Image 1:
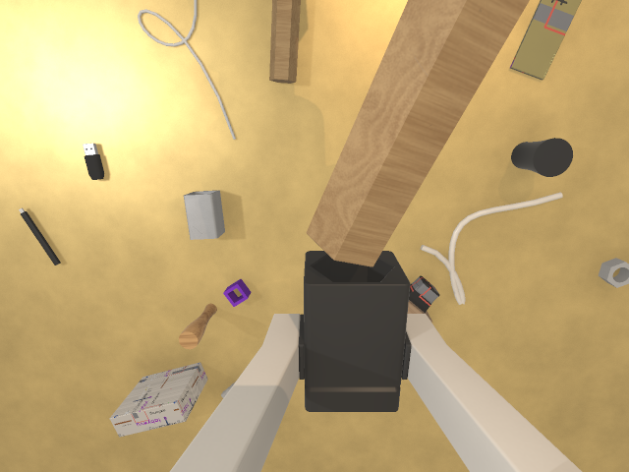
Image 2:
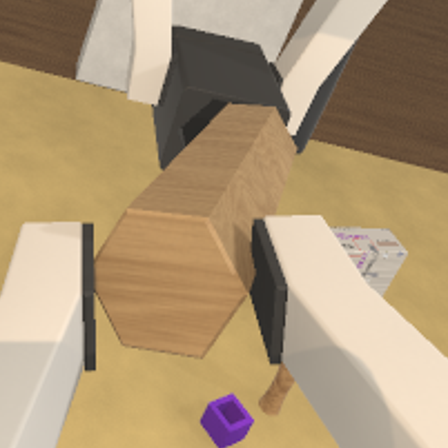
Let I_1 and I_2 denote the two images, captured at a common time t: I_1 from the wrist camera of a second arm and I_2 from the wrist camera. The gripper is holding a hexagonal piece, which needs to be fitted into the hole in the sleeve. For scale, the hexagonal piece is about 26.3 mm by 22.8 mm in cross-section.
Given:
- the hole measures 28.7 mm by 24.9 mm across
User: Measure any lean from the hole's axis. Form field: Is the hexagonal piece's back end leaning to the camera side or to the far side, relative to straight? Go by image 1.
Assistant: The back end leans 11° to the camera side.
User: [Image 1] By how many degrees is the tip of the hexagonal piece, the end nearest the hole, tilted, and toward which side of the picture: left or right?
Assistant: 22° to the left
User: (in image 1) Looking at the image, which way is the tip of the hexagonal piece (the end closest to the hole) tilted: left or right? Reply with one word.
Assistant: left
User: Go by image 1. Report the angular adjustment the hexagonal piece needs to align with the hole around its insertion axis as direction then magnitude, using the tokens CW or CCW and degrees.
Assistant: CW 15
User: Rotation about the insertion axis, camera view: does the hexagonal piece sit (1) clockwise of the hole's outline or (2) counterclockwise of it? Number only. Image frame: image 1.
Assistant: 2
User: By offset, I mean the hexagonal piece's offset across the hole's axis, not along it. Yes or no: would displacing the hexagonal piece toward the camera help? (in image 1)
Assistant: No
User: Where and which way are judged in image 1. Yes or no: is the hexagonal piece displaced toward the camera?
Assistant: Yes
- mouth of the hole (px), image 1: [352, 265]
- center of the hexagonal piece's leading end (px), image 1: [343, 242]
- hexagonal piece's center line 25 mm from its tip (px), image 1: [377, 173]
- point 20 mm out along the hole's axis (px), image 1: [354, 209]
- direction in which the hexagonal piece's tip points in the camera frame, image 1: [-0.36, 0.79, 0.50]
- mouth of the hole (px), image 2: [224, 140]
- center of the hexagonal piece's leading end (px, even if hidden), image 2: [250, 144]
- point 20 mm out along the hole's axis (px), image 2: [234, 176]
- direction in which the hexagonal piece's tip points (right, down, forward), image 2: [0.28, -0.08, 0.96]
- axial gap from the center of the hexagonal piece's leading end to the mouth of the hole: 10.9 mm
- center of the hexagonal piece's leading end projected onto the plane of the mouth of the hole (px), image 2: [244, 125]
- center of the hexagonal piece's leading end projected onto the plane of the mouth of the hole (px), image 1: [342, 273]
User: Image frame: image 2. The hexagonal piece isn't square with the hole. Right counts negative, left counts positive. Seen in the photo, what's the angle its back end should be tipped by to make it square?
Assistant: -11°
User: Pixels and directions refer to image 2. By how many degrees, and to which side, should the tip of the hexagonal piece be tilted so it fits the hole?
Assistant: 11° to the left
